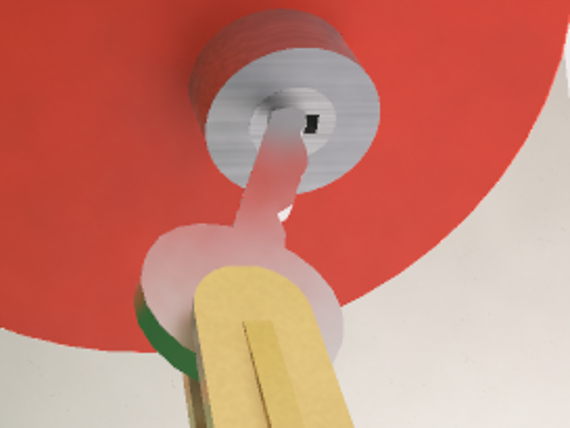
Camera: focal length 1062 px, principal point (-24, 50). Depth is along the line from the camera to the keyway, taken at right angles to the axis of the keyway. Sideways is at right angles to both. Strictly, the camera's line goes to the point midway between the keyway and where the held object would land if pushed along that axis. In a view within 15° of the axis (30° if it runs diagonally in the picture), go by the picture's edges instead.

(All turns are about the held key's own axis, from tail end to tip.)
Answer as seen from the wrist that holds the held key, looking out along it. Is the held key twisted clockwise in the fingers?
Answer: Yes
